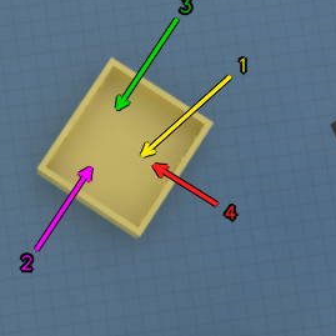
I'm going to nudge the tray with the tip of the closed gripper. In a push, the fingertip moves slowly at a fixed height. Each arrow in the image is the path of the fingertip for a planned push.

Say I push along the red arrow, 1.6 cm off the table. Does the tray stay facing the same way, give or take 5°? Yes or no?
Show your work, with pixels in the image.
The push goes from (215, 203) to (155, 166).
In the image, it goes mostly left.
The center of mass is at (123, 149).
The push's line passes through the center of mass.
Pushing left, through the center of mass, slides it with almost no turn.
Answer: Yes
